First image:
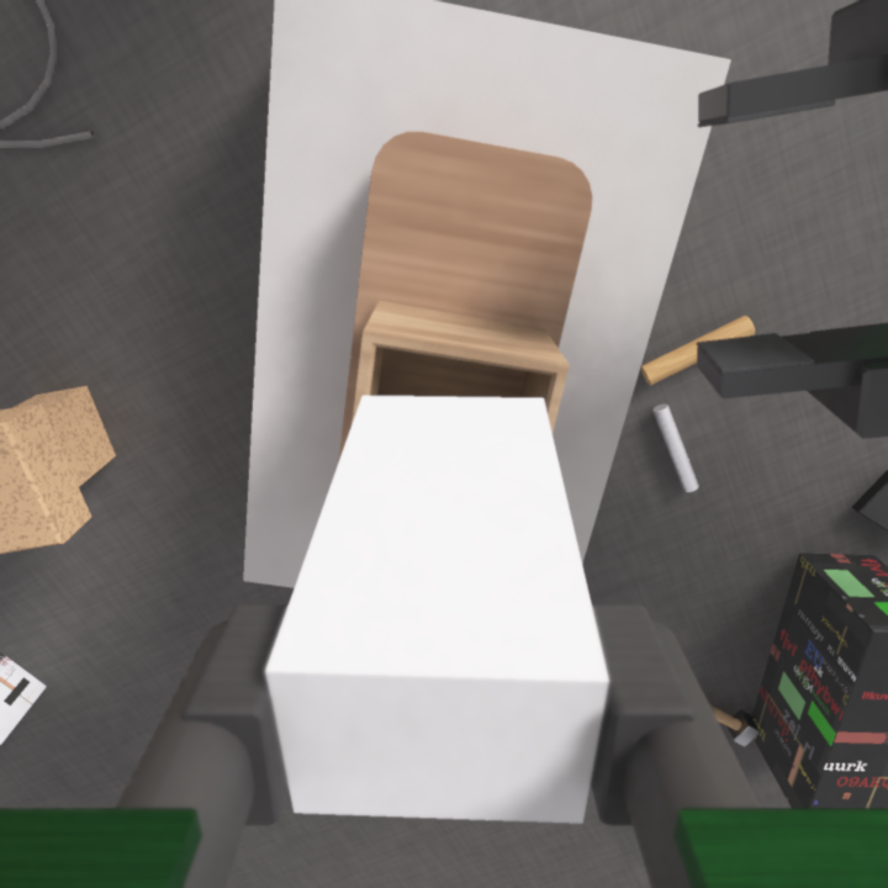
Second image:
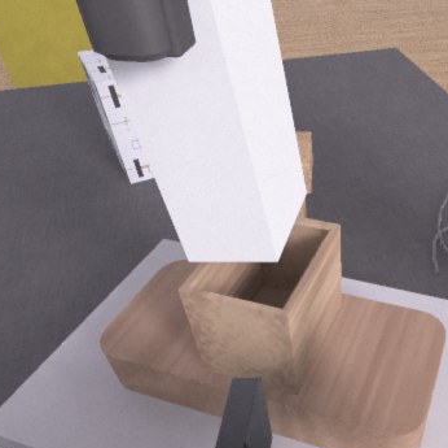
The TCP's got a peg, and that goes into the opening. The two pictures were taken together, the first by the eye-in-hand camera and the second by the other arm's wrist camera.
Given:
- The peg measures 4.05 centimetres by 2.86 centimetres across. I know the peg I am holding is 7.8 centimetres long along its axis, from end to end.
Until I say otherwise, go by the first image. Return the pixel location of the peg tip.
(452, 452)
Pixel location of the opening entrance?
(453, 422)
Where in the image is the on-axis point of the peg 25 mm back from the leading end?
(449, 514)
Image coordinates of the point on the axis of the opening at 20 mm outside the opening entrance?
(455, 454)
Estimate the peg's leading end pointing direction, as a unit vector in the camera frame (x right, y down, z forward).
[0.04, -0.49, 0.87]
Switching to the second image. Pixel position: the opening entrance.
(265, 254)
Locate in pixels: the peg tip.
(252, 224)
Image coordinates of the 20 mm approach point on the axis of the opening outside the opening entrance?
(257, 205)
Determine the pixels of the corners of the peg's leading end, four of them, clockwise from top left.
(231, 195), (306, 193), (277, 261), (189, 261)
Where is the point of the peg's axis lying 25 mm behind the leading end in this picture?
(231, 153)
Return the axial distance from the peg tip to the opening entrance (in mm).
11.9
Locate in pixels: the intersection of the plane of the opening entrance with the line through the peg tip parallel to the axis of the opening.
(256, 253)
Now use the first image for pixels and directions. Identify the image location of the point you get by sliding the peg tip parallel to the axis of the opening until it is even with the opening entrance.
(451, 434)
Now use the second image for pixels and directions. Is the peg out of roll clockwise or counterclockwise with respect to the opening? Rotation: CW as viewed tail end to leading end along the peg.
counterclockwise
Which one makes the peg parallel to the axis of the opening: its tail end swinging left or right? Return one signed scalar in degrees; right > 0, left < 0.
5
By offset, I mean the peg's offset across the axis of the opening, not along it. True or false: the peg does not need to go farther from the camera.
True
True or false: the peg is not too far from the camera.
False
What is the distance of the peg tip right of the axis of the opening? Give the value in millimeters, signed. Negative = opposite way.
-2.7
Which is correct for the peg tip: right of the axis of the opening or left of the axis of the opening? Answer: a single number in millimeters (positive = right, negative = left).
-2.7
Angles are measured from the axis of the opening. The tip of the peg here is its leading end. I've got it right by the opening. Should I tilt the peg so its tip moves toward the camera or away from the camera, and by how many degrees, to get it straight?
Tip away from the camera, 5°
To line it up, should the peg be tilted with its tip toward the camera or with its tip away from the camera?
Tilt it 5° with its tip away from the camera.
